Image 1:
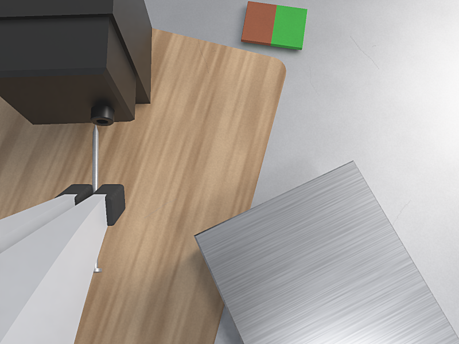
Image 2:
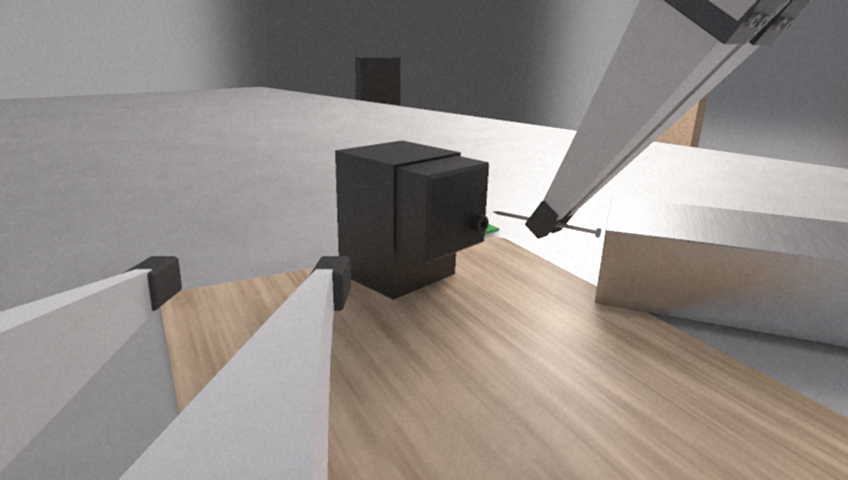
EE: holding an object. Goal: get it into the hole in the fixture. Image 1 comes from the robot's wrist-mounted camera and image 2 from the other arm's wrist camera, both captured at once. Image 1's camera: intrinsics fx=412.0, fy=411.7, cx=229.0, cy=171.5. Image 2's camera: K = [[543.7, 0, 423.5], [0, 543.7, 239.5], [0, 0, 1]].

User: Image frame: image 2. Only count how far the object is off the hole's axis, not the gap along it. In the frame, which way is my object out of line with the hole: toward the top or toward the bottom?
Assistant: top
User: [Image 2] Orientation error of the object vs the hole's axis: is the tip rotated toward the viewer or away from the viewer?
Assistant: toward
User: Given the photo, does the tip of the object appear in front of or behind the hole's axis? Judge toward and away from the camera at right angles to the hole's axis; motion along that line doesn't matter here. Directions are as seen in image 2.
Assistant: in front
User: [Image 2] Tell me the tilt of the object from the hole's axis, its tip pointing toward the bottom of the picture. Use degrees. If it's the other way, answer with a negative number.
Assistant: 4
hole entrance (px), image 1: x=102, y=122
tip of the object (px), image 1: x=95, y=124
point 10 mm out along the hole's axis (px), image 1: x=100, y=146
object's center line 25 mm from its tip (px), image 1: x=95, y=189
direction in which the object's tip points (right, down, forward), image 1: [-0.10, -0.94, 0.33]
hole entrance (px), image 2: x=483, y=224
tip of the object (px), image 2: x=492, y=211
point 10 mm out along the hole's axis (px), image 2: x=500, y=229
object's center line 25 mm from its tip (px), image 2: x=538, y=220
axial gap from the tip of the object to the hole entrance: 4.5 mm
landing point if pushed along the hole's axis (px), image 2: x=485, y=209
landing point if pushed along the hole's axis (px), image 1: x=96, y=113
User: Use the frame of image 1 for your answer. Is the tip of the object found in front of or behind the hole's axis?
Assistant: in front
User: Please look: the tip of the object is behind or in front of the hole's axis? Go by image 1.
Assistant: in front
